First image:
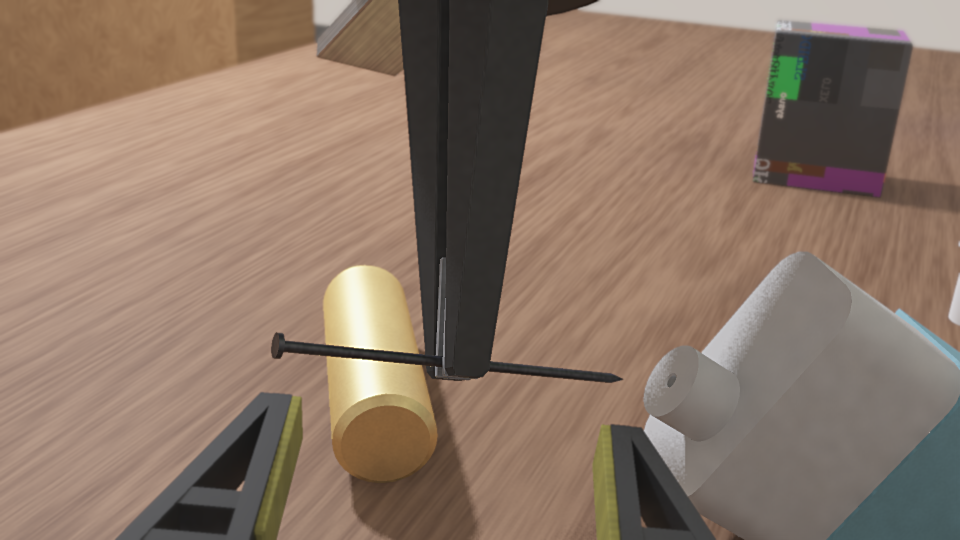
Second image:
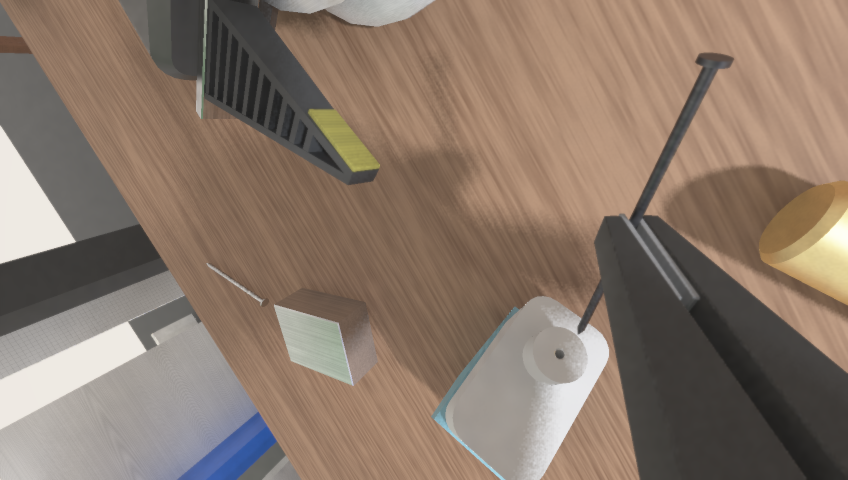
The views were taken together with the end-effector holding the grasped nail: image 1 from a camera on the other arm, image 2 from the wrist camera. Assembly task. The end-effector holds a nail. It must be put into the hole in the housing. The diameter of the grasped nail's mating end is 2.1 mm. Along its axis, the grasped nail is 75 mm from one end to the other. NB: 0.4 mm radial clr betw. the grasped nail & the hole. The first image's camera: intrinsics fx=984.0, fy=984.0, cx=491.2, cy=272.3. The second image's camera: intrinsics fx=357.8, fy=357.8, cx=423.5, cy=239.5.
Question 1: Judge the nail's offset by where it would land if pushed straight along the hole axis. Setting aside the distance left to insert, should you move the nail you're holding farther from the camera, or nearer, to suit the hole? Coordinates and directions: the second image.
Nearer
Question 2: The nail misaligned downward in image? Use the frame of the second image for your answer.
No
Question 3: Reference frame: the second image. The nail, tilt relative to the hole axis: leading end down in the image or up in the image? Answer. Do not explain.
down
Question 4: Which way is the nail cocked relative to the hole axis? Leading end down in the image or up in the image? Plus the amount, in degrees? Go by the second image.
down, 22 degrees
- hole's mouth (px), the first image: (670, 380)
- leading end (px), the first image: (622, 379)
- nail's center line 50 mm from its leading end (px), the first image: (406, 358)
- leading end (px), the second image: (578, 334)
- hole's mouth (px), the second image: (560, 354)
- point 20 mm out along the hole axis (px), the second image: (587, 344)
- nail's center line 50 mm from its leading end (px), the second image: (647, 194)
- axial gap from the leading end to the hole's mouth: 9.5 mm
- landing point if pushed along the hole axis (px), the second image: (566, 339)
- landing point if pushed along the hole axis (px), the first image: (656, 399)
